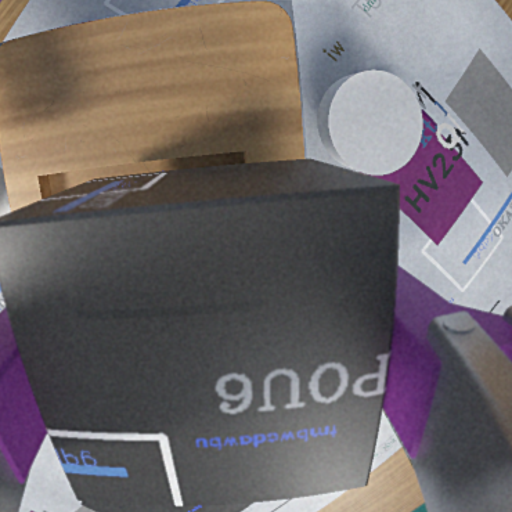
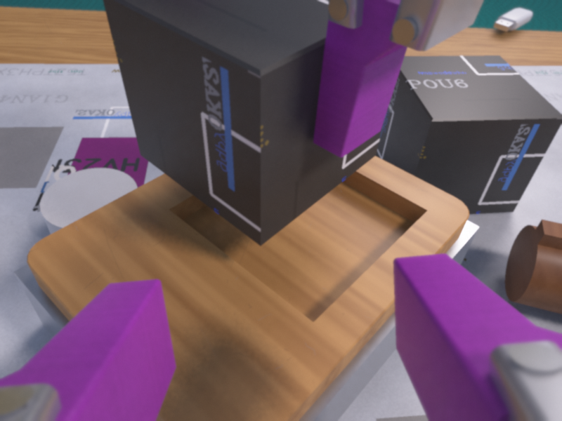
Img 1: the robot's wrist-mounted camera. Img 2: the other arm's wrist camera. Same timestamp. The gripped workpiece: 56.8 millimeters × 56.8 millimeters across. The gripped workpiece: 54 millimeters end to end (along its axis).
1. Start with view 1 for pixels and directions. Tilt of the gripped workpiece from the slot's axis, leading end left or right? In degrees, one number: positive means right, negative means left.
2
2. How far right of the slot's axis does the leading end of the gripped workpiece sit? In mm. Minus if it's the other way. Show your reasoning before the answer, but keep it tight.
Leading end at (210, 271), slot at (151, 265)
Gap along the axis ≈ 13.6 mm
Pushed straight in, it lands at (210, 254)
Its miss has a component of 56.5 px right
Scale that way ≈ 3.27 px/mm
Offset = 56.5 / 3.27 = 17.3 mm
=> 17.3
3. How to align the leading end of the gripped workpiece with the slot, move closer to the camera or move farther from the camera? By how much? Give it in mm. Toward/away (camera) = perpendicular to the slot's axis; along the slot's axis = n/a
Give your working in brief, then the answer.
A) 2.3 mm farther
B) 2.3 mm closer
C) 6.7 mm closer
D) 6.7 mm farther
View 1: leading end at (210, 271), slot at (151, 265)
View 2: leading end at (259, 157), slot at (300, 209)
Let g be the gap along the axis, d the offset away from view 1's camera, and s the offset to the right in view 1
s ≈ 17.3 mm
In view 1 it looks -3.8 mm out along the axis: 0.39 g + 0.91 d - 0.17 s = -3.8
In view 2 it looks 16.6 mm out along the axis: 0.73 g + 0.41 d + 0.55 s = 16.6
Solving: g = 13.5 mm, d = -6.7 mm
=> D
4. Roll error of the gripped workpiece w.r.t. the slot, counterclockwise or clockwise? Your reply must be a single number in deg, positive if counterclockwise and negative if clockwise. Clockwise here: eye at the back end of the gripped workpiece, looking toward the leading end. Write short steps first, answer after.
Across its leading end, its midline runs from (113, 278) to (311, 262)
Matched to the slot, that would run from (113, 279) to (311, 261)
So it's rolled about 0°
=> 0
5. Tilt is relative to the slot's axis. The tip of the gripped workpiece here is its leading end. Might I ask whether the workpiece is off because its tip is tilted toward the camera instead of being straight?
No
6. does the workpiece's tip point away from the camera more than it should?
yes
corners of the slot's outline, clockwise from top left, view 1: (37, 176), (246, 151), (259, 343), (78, 354)
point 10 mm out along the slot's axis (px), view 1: (146, 277)
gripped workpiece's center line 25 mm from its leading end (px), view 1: (208, 311)
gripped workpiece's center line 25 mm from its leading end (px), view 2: (259, 93)
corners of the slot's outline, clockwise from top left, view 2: (168, 209), (292, 136), (427, 210), (313, 322)
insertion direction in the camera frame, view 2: [-0.05, 0.73, 0.68]
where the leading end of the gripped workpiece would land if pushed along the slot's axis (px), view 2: (259, 187)
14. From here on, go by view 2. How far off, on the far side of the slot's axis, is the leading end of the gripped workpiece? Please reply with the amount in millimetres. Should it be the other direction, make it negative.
10.7
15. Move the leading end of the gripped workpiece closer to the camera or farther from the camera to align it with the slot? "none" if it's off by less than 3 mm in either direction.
closer
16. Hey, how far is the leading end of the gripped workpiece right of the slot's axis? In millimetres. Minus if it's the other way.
-15.2
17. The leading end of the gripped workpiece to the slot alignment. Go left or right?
right
